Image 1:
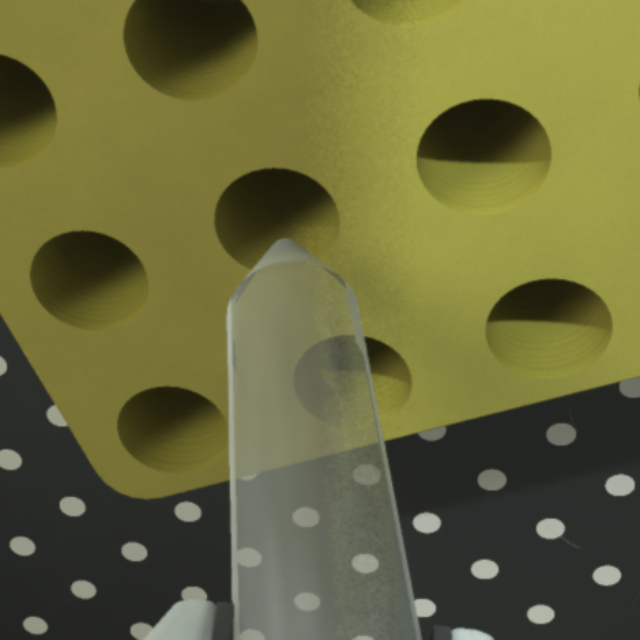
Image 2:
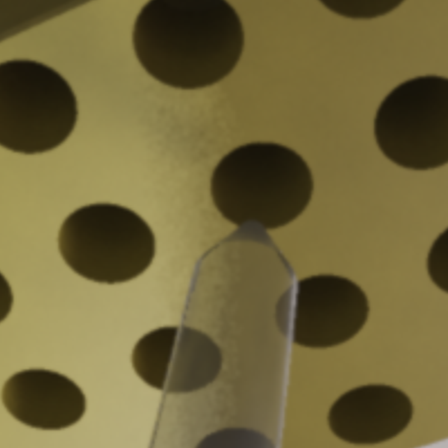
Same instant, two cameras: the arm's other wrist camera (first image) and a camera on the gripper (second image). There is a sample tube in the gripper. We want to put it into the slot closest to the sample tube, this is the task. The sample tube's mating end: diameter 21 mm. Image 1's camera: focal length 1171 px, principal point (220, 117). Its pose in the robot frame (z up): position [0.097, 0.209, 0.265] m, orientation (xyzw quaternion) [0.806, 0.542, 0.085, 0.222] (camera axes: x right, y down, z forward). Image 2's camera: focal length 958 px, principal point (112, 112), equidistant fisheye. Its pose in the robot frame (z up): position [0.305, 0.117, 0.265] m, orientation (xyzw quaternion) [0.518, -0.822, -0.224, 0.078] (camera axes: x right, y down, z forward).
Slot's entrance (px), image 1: (276, 222)
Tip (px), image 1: (285, 251)
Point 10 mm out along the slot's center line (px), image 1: (273, 252)
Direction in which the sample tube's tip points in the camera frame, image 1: [-0.01, -0.45, 0.89]
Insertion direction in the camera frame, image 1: [0.10, -0.45, 0.89]
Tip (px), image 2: (252, 230)
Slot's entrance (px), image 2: (261, 187)
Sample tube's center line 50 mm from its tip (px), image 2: (225, 391)
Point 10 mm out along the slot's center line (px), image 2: (263, 211)
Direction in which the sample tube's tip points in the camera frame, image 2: [0.21, -0.45, 0.87]
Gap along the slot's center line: 13 mm
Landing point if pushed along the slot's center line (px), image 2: (251, 197)
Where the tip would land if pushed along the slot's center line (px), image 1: (289, 210)
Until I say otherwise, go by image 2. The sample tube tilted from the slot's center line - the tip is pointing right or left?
Right
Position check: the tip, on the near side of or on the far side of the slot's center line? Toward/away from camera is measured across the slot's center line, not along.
Far side
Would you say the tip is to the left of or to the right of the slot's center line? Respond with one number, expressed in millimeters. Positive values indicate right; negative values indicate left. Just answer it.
-3
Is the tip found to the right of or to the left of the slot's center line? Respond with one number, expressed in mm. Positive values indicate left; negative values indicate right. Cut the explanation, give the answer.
3
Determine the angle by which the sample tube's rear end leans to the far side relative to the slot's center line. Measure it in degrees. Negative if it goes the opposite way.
0
